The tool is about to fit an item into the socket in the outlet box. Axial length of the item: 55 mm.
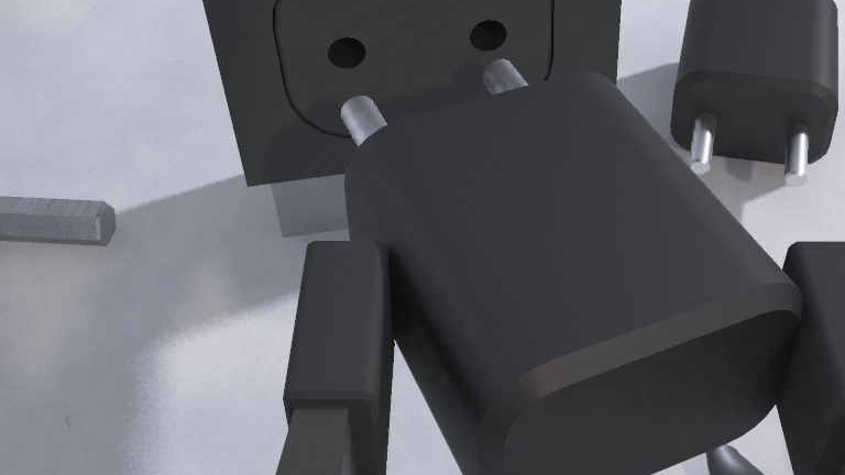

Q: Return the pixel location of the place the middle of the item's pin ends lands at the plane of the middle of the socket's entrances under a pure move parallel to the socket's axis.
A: [418, 43]
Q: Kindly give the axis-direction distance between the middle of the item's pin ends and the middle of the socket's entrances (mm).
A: 10.1
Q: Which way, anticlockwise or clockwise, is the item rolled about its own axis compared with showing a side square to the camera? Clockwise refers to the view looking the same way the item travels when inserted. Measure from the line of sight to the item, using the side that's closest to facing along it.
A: clockwise
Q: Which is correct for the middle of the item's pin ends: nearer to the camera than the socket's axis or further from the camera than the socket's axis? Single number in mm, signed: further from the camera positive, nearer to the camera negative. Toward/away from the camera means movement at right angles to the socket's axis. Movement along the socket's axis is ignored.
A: -0.1
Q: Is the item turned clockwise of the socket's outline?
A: Yes.
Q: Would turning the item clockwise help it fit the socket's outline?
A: No.
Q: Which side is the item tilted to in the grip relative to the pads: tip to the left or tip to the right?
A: left
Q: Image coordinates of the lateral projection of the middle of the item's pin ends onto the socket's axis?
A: [427, 90]
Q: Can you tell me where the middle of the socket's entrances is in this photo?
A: [418, 44]
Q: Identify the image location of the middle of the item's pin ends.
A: [427, 89]
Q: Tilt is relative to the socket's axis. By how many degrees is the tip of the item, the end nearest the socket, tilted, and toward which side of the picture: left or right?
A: 15° to the left
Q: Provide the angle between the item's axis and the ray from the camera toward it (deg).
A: 42
